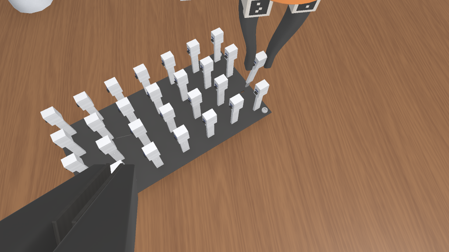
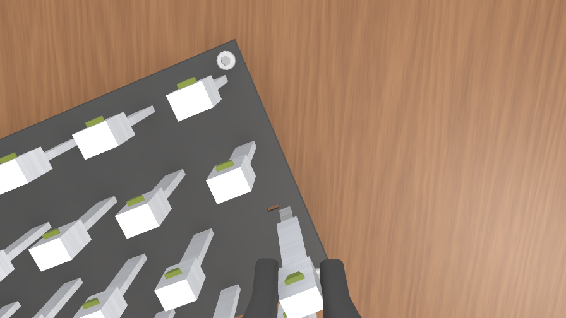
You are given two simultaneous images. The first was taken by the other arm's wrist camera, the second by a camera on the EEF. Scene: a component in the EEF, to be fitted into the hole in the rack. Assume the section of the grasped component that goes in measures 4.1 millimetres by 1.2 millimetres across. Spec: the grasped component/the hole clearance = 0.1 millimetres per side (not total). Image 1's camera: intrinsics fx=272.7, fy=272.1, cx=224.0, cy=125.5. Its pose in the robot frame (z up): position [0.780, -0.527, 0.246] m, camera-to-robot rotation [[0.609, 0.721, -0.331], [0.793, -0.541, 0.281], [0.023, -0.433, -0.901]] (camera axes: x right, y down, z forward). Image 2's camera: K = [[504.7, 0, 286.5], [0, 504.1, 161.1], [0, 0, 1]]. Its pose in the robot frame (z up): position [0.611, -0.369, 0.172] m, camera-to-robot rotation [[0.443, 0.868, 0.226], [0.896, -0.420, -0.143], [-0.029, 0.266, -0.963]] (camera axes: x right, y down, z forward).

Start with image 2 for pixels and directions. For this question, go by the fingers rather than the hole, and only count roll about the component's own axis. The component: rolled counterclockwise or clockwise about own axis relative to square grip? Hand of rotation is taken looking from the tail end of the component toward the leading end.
Counterclockwise
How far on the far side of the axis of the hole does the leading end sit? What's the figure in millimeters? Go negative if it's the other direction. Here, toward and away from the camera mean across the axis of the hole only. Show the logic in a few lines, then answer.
Image 2: leading end at x=285, y=209, hole at x=272, y=208
Image 1: leading end at x=246, y=86, hole at x=242, y=91
Let g be the gap along the axis, d the offset away from image 2's camera, and s the offset to the right in image 2
s ≈ 4.5 mm
In image 2 it looks -0.2 mm out along the axis: 0.36 g + 0.93 d - 0.03 s = -0.2
In image 1 it looks 6.3 mm out along the axis: 0.55 g - 0.81 d + 0.19 s = 6.3
Solving: g = 6.2 mm, d = -2.5 mm
So: -2.5
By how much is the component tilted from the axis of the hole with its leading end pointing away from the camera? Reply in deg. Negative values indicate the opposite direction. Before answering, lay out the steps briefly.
If it were straight, the component would be seen about 21° from end-on
It's seen about 27° from end-on
Its tail end leans 27 - 21 = 6° away from the camera, so its leading end points toward the camera
So: -6
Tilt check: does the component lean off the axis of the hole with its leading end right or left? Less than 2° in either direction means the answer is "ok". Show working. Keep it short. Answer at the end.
Leading end at x=285, y=209
50 mm back along its center line: x=300, y=293
If it were straight, that would be at x=278, y=277
The difference has a component of 24.1 px right
At about 3.76 px/mm, that's 24.1 / 3.76 = 6.4 mm
Its tail end leans asin(6.4 / 50) = 7° that way, so its leading end points left
So: Left
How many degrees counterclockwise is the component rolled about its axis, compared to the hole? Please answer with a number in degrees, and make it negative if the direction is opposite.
0
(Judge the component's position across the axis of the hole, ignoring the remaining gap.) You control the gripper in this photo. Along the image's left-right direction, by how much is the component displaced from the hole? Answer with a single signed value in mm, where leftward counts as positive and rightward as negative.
-4.5 mm
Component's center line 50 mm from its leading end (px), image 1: x=259, y=59
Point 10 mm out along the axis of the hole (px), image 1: x=243, y=86
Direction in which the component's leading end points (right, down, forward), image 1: [-0.16, 0.36, 0.92]
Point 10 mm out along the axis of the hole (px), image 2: x=271, y=218
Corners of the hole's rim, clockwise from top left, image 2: x=266, y=208, x=277, y=204, x=279, y=208, x=268, y=212
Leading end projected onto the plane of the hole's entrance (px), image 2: x=285, y=203
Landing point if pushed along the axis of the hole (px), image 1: x=246, y=89
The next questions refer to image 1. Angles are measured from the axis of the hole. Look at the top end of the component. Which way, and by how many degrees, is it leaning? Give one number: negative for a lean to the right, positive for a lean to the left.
-8°
